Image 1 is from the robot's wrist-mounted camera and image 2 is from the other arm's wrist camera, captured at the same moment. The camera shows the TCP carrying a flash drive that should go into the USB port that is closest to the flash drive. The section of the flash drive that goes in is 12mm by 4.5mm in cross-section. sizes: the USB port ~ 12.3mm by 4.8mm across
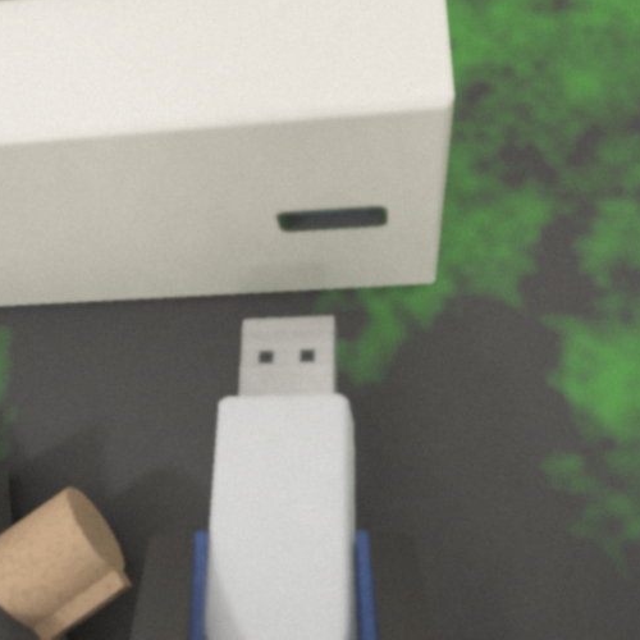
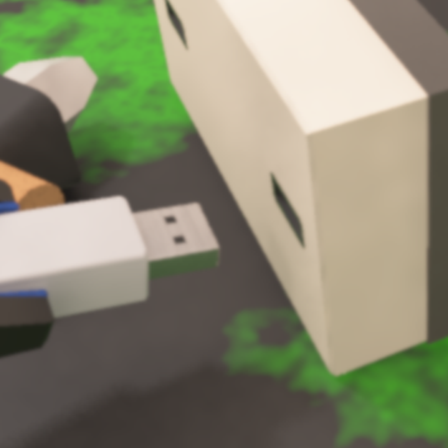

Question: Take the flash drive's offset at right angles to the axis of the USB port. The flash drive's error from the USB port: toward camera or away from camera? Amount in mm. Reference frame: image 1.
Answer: Away from camera, 6.4 mm.
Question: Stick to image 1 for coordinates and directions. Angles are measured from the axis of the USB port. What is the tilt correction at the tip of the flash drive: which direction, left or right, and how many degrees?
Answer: Left, 2°
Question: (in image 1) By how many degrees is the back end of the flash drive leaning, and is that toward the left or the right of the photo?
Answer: 2°, toward the left.
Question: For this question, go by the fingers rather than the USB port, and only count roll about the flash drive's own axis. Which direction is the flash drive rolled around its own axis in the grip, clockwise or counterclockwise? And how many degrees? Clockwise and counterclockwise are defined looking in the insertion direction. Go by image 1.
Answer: Counterclockwise, 10°
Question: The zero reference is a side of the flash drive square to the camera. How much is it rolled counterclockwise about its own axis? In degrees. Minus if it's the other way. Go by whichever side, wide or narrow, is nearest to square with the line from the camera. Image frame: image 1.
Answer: +9
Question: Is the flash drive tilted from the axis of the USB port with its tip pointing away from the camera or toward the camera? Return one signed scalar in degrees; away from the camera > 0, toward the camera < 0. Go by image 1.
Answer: +10
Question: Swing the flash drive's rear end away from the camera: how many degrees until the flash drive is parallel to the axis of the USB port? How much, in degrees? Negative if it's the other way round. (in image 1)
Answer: +10
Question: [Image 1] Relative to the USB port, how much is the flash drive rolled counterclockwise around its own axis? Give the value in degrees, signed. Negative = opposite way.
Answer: +1
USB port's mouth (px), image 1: (332, 219)
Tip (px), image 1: (290, 324)
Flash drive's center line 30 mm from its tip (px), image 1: (283, 558)
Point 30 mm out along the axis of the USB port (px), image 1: (339, 452)
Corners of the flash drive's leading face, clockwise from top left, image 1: (242, 318), (334, 314), (337, 330), (249, 333)
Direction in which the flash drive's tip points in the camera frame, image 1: [0.05, -0.86, 0.51]
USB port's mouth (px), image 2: (287, 209)
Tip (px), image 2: (208, 234)
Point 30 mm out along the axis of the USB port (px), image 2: (105, 270)
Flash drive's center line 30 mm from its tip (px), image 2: (19, 267)
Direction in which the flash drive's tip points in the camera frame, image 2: [0.89, -0.16, 0.43]
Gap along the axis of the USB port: 12.2 mm
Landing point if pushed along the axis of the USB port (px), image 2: (277, 211)
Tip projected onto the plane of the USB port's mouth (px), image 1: (289, 239)
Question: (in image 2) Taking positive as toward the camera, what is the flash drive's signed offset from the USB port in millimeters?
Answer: -8.6 mm
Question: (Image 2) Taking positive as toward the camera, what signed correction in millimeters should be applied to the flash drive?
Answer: +8.6 mm
